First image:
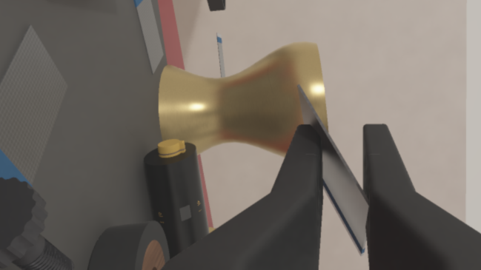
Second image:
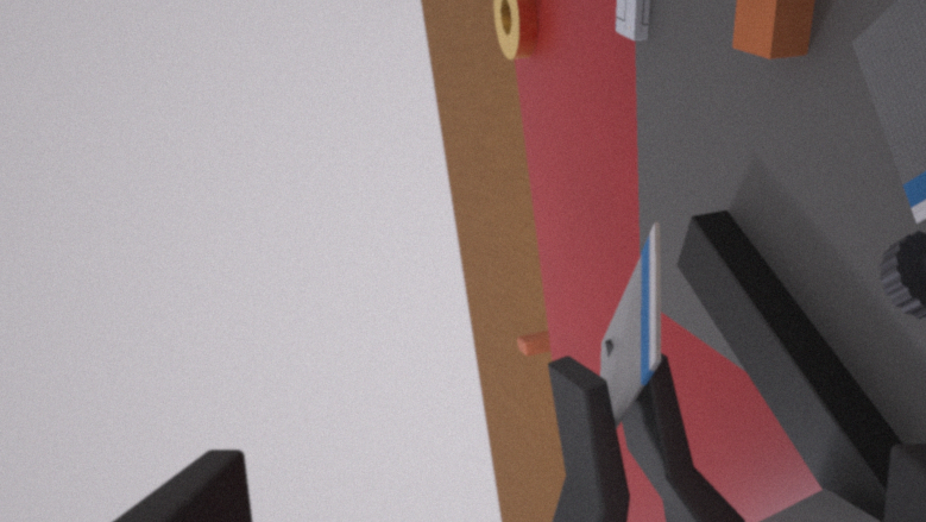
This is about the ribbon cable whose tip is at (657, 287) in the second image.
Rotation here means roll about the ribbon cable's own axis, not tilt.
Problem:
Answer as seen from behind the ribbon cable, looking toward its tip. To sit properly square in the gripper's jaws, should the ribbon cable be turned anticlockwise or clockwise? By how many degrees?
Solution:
29° clockwise
